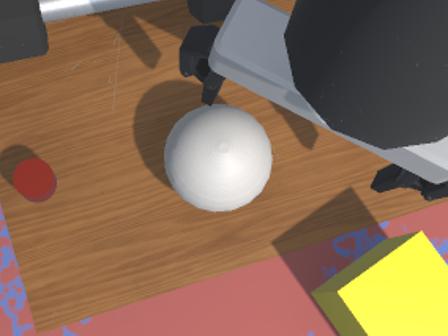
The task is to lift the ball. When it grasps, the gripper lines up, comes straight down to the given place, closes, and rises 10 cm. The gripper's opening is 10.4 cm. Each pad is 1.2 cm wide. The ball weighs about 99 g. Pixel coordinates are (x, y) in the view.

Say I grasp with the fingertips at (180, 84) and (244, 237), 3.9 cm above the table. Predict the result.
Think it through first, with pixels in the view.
Way in: clear.
The fingers overlap it by 2.9 cm from their tips.
Width at the pads: 6.6 cm
Once gripped, the pads press on it about 10° from head-on.
Weight: about 99 g
Center of mass: (217, 157), 0.5 cm horizontally from the middle of where it's gripped
The pads can hold that.
Answer: It's held firmly, and lifts cleanly.
